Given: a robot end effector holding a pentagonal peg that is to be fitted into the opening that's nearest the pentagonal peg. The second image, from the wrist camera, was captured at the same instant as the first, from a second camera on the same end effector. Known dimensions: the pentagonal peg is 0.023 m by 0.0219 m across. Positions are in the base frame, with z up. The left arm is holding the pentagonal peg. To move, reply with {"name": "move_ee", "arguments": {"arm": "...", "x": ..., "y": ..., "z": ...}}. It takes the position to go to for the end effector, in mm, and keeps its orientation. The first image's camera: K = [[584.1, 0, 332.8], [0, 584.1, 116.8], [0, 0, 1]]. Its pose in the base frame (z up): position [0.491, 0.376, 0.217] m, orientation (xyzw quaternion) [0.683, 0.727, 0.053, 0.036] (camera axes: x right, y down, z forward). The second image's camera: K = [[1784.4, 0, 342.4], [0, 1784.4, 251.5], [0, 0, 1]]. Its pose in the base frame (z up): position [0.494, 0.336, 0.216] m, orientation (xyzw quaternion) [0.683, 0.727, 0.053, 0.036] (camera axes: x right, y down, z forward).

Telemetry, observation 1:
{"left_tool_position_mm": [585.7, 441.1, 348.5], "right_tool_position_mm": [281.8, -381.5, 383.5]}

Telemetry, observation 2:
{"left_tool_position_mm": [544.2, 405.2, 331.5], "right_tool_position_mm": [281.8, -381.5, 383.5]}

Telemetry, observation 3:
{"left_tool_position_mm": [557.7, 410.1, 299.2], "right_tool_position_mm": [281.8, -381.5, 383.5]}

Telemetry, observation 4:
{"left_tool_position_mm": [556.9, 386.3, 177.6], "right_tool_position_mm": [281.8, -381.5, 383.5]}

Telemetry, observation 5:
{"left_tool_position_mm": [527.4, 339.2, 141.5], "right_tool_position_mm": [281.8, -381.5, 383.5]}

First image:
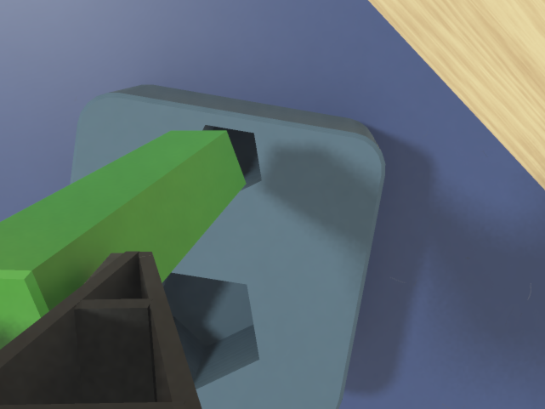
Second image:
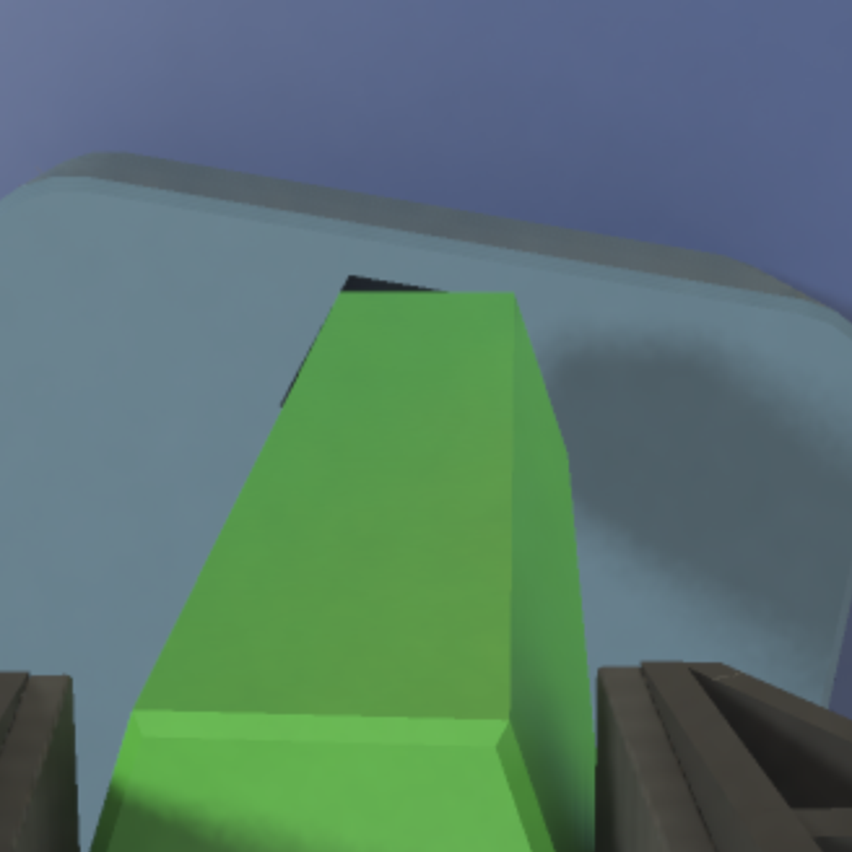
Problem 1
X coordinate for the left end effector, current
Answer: 527.4
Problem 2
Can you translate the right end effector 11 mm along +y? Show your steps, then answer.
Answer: Now at [281.8, -381.5, 383.5]
Move by [0.0, 11.0, 0.0]
x: 281.8 + 0.0 = 281.8
y: -381.5 + 11.0 = -370.5
z: 383.5 + 0.0 = 383.5
So: {"name": "move_ee", "arguments": {"arm": "right", "x": 281.8, "y": -370.5, "z": 383.5}}
